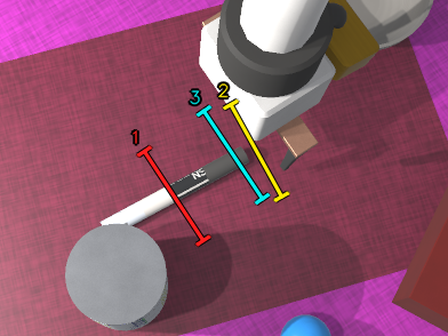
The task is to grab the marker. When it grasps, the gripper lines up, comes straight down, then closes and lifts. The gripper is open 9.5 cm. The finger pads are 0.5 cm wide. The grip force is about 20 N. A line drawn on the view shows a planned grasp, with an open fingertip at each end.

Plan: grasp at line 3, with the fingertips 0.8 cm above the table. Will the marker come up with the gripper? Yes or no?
Yes
